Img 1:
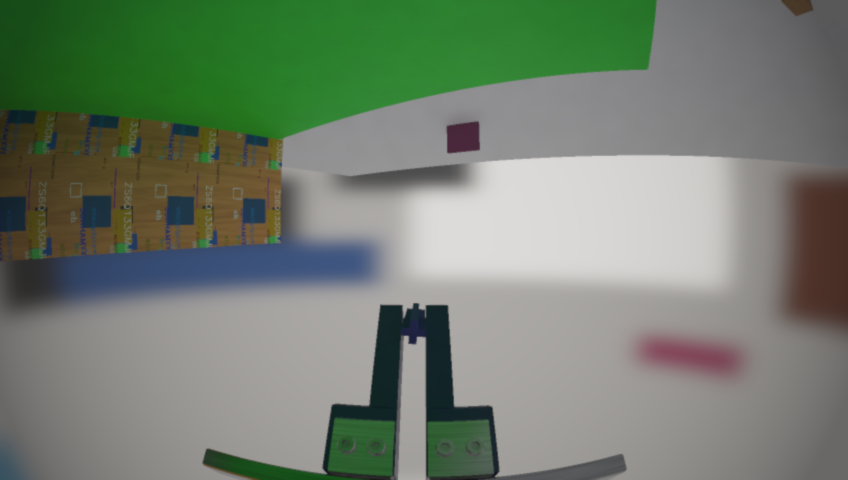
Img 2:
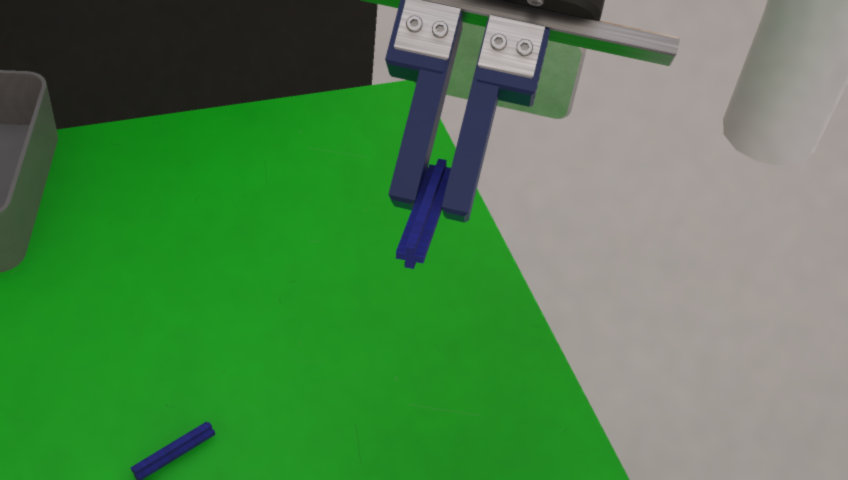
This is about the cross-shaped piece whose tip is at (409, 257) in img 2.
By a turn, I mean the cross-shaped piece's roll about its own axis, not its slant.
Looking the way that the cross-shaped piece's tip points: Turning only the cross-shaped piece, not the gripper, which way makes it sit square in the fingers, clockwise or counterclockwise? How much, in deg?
4 degrees counterclockwise
